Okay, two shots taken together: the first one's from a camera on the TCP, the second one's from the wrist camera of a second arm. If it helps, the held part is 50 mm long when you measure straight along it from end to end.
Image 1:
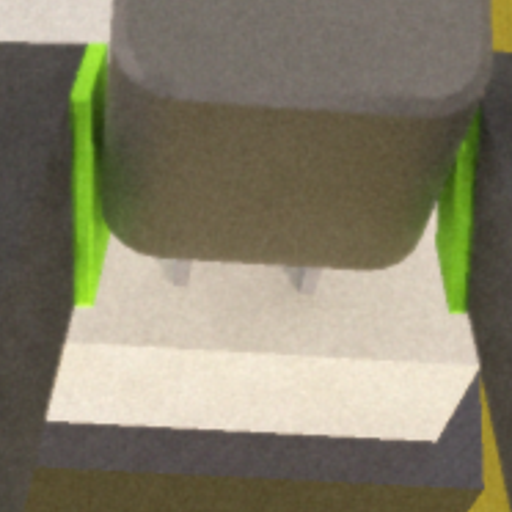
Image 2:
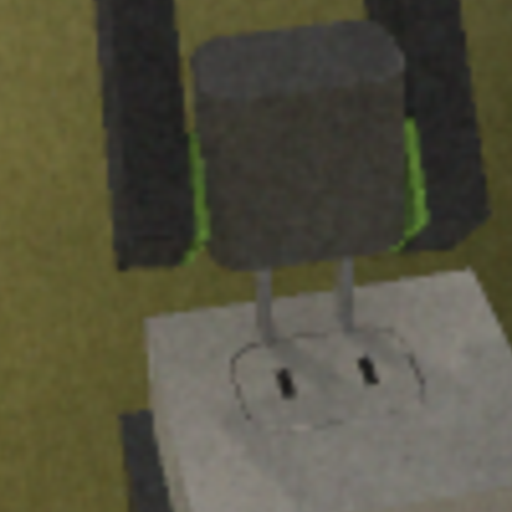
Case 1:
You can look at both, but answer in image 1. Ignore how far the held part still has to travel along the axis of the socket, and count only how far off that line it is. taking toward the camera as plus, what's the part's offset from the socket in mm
+11.5 mm
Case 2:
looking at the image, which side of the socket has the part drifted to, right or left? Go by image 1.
right
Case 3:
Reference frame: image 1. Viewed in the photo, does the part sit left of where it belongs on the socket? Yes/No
No
